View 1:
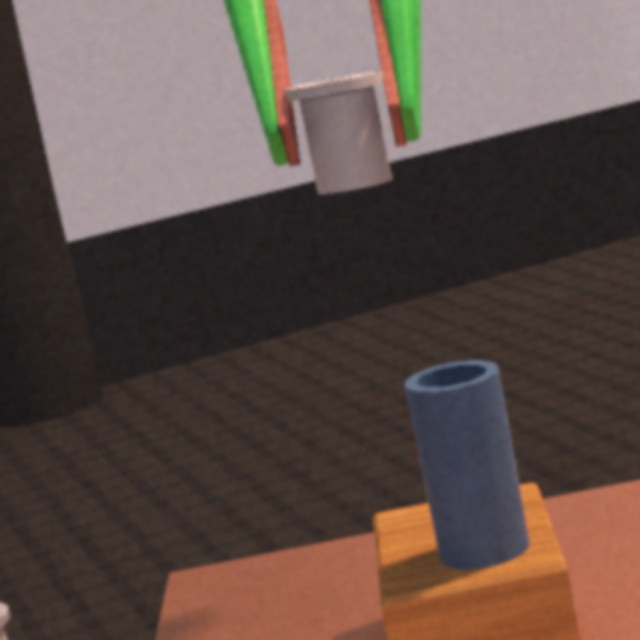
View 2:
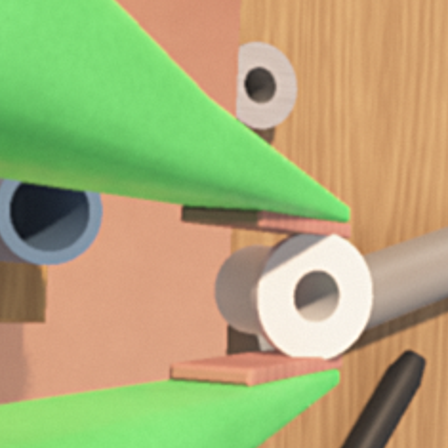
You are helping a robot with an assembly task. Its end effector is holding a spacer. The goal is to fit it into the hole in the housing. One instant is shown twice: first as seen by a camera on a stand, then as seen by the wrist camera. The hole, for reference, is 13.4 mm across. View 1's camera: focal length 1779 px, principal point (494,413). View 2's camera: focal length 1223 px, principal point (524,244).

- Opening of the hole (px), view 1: (451,375)
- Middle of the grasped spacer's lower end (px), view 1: (355,186)
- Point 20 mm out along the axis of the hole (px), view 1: (432,273)
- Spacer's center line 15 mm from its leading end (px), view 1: (337,99)
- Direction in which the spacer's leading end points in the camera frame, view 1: [0.18, 0.96, 0.22]
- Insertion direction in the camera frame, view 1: [0.17, 0.94, 0.30]
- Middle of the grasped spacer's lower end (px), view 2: (255,289)
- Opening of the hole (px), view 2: (50,211)
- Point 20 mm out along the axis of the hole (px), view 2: (104,211)
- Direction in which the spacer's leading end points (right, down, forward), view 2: [-0.63, -0.02, 0.78]
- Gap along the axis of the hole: 40.9 mm
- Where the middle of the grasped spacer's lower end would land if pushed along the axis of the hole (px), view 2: (129,277)
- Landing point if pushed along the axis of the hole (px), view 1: (399,407)

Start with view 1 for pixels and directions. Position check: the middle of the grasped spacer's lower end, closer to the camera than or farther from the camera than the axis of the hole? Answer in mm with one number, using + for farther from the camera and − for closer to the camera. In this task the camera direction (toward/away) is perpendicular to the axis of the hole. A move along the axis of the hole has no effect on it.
-14.2

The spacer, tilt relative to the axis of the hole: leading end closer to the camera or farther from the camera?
Closer

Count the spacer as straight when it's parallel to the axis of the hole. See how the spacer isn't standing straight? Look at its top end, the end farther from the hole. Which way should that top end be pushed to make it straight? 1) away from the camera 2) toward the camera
2

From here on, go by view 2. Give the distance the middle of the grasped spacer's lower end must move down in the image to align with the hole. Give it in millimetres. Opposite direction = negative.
-10.3

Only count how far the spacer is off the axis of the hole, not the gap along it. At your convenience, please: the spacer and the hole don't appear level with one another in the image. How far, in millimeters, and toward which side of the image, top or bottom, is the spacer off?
Toward the bottom, 10.3 mm
